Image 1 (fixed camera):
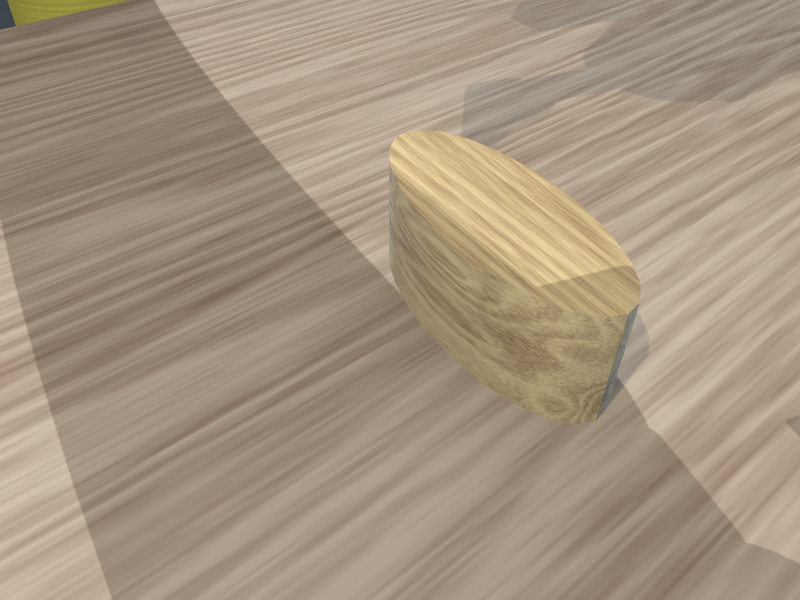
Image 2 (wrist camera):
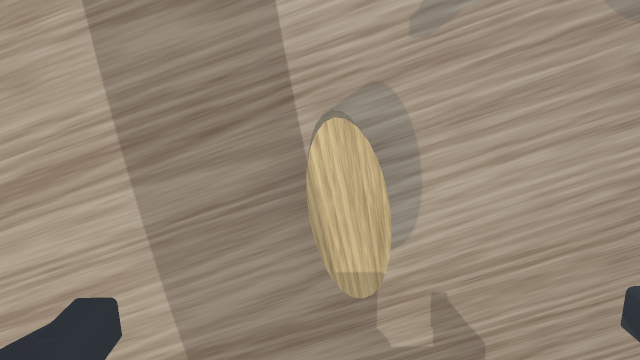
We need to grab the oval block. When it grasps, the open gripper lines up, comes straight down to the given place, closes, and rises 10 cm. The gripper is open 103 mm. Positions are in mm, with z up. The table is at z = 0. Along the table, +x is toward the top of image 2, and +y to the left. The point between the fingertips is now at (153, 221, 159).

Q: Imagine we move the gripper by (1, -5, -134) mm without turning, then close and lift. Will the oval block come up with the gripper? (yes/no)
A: yes
